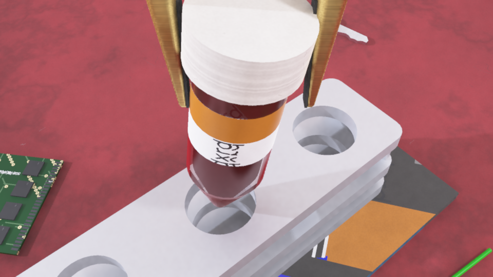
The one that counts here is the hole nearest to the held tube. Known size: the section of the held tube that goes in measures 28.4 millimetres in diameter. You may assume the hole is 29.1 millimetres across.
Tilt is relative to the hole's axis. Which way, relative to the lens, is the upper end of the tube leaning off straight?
Toward the lens
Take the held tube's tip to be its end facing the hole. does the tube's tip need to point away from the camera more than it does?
no
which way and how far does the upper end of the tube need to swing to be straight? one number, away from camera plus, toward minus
+2°
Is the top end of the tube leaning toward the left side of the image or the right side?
Right side
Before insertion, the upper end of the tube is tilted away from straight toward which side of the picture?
Right
